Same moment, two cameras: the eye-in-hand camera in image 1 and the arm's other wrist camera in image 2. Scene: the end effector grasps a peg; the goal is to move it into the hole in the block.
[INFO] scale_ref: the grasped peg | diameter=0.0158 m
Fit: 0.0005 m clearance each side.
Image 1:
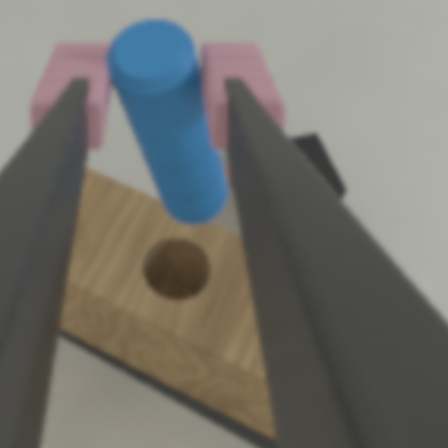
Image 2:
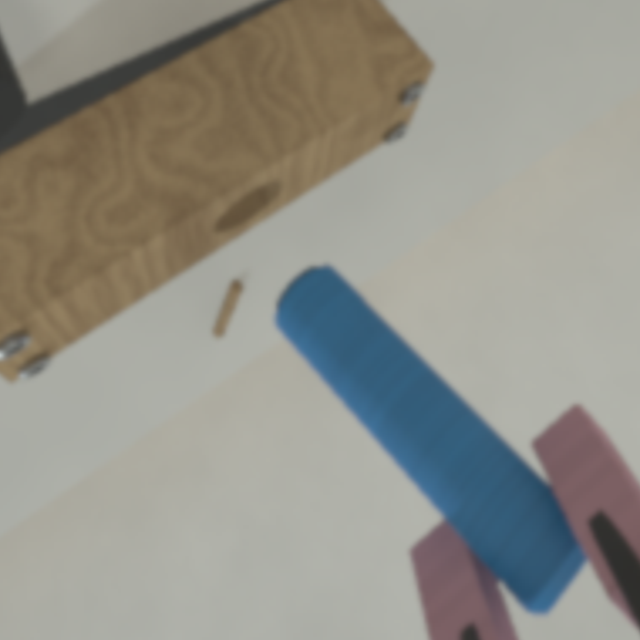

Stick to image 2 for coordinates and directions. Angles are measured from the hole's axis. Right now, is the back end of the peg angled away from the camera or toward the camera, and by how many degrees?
Toward the camera, 13.1 degrees

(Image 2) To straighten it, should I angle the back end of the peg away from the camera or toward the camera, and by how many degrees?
Away from the camera, 13.1 degrees

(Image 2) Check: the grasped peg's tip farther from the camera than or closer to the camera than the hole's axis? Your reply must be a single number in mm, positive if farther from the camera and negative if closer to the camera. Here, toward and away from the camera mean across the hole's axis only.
10.2

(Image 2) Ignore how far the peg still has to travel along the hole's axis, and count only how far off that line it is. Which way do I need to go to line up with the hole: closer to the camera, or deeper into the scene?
Closer to the camera.

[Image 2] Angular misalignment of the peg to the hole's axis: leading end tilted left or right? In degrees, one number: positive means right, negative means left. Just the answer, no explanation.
-9.7

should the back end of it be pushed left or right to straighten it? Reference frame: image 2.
left

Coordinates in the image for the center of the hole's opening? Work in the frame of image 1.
(176, 268)

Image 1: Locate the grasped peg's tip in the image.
(195, 196)

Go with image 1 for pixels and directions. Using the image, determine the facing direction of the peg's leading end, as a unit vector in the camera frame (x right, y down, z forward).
[0.17, 0.57, 0.81]

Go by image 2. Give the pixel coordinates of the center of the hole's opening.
(249, 206)

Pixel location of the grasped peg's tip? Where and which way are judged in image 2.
(298, 290)

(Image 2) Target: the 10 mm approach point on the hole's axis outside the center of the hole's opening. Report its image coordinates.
(277, 250)

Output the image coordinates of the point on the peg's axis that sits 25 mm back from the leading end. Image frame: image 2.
(390, 388)

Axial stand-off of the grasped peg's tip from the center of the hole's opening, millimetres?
16.6 mm

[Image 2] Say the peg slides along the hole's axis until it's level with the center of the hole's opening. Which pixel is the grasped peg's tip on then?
(253, 220)

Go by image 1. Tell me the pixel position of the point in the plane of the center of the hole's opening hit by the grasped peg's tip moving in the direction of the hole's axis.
(189, 233)

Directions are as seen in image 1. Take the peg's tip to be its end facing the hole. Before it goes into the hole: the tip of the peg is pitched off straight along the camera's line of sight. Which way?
Away from the lens

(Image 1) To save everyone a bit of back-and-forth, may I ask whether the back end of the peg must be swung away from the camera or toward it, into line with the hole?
Away
